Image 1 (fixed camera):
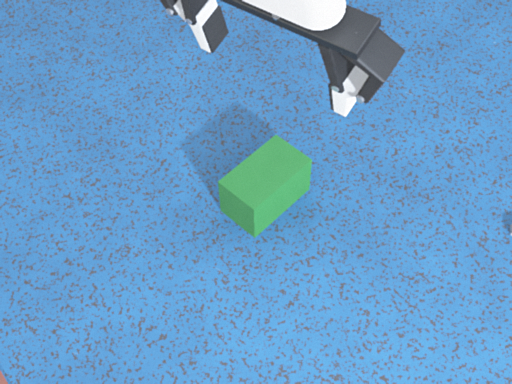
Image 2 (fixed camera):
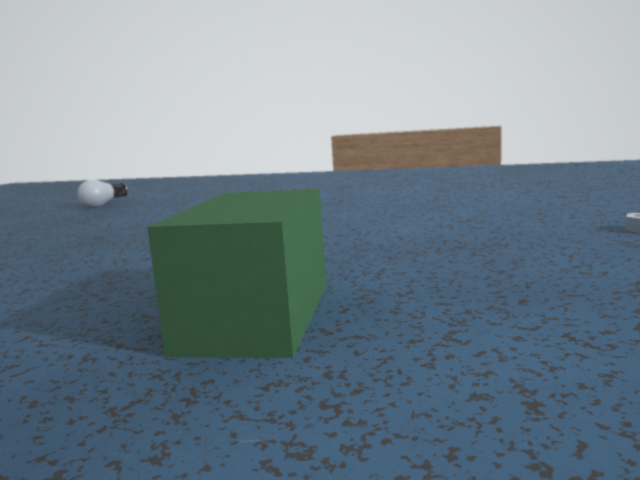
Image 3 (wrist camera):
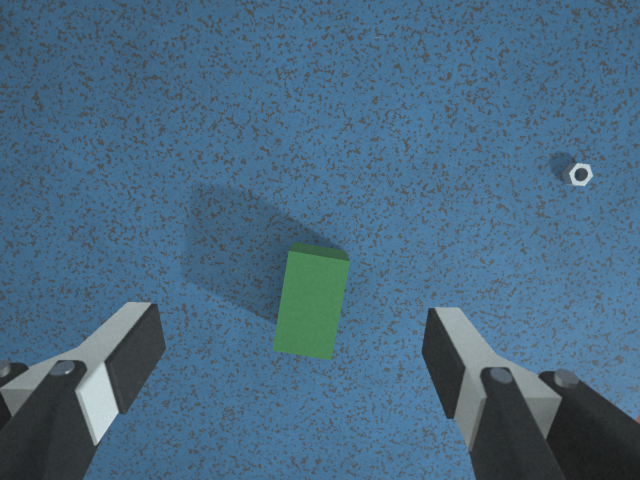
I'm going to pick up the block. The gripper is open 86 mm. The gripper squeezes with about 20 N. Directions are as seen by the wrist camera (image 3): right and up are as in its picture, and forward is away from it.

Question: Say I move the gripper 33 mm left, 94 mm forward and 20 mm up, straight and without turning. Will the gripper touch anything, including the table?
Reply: Yes

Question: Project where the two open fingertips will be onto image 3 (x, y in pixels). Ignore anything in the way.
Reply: (180, 253) and (322, 255)

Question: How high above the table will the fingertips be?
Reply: 16 mm

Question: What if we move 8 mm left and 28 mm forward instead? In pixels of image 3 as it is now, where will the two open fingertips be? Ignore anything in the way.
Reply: (172, 309) and (383, 312)

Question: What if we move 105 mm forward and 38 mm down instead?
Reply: (238, 344) and (374, 346)
